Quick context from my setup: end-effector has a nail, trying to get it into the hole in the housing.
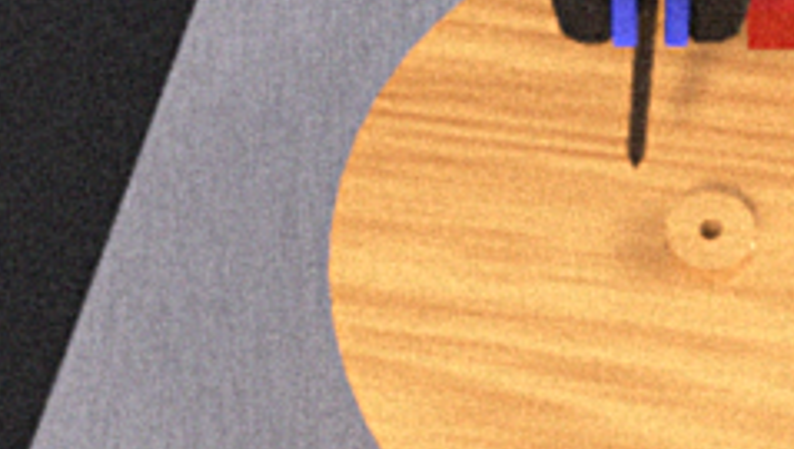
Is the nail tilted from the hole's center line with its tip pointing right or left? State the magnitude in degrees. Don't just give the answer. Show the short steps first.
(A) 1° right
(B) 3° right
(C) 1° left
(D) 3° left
Tip at [634, 168]
30 mm back along its center line: [646, 24]
If it were straight, that would be at [631, 24]
The difference has a component of 14.0 px right
At about 9.04 px/mm, that's 14.0 / 9.04 = 1.5 mm
Its top leans asin(1.5 / 30) = 3° that way, so its tip points left
So: D

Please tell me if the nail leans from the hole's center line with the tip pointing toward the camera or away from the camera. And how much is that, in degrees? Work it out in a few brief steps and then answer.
If it were straight, the nail would be seen about 32° from end-on
It's seen about 32° from end-on
Its top leans 32 - 32 = 0°
So: 0°

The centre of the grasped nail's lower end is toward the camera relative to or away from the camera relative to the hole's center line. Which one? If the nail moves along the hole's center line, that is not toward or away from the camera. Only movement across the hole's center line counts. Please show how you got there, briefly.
Tip at [634, 168], hole at [710, 229]
Gap along the axis ≈ 21.9 mm
Pushed straight in, it lands at [636, 247]
Its miss has a component of 20.7 px toward the camera
Scale that way ≈ 6.03 px/mm
Offset = 20.7 / 6.03 = 3.4 mm
So: toward
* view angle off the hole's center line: 29°
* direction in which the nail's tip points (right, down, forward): [-0.03, 0.48, 0.88]
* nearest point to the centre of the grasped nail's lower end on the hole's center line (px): [717, 148]
